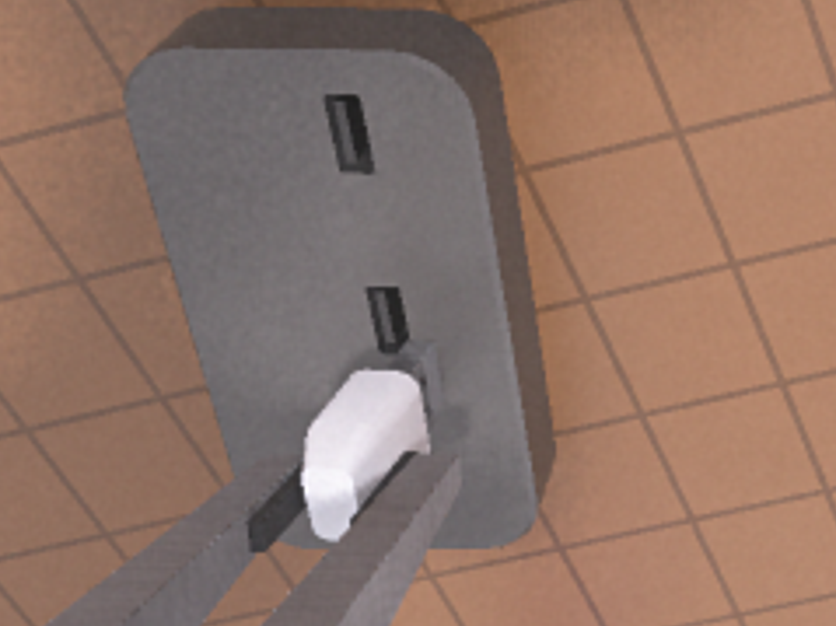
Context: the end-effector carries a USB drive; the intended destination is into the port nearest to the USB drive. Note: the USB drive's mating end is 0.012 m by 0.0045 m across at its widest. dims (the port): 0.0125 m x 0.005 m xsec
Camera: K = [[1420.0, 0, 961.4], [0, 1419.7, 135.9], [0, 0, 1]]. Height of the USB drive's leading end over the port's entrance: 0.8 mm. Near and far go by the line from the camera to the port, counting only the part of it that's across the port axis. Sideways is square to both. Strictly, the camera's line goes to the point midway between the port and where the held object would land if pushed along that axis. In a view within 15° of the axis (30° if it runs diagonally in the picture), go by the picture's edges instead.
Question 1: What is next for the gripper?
Tilt the USB drive's rear end 7° right, pivoting on its leading end. Shift the USB drive 8.3 mm left and 6.1 mm closer to the camera. Then slide it straight in.
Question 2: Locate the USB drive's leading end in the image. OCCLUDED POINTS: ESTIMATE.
(426, 374)
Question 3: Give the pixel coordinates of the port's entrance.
(389, 320)
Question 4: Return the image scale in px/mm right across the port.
7.0
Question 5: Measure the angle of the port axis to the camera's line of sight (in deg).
41°
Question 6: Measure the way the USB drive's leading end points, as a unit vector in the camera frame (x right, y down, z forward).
[0.06, -0.41, 0.91]
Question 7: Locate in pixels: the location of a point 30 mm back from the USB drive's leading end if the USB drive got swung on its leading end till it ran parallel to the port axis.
(358, 517)
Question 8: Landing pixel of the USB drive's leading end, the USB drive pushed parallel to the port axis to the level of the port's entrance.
(428, 371)
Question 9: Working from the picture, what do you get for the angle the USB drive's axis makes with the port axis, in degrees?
7°
